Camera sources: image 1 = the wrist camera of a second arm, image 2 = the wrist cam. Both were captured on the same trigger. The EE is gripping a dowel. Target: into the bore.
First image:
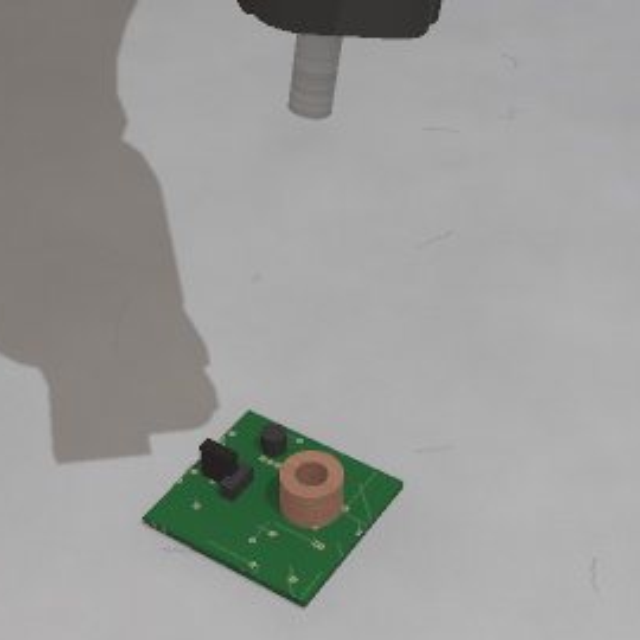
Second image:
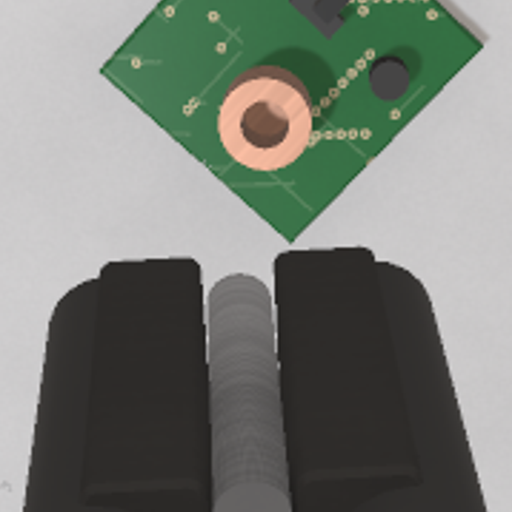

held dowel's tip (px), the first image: (309, 109)
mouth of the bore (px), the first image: (311, 473)
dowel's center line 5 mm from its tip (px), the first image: (314, 73)
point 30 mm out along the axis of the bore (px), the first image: (311, 356)
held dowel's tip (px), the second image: (239, 302)
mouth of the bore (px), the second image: (264, 124)
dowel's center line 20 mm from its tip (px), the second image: (246, 408)
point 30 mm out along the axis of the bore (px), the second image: (256, 181)
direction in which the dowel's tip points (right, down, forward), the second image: [-0.04, -0.53, 0.84]
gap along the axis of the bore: 75.4 mm
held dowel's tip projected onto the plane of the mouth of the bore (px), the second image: (265, 124)
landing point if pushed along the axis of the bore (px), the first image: (311, 473)
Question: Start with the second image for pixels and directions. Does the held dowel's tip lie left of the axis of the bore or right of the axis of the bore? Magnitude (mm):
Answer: 0.1 mm right
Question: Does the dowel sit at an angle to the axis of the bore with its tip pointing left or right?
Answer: left
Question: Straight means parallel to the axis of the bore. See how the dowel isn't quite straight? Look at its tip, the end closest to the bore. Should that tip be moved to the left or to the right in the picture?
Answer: Right
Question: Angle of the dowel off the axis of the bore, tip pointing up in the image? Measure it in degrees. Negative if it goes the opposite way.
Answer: 8.7
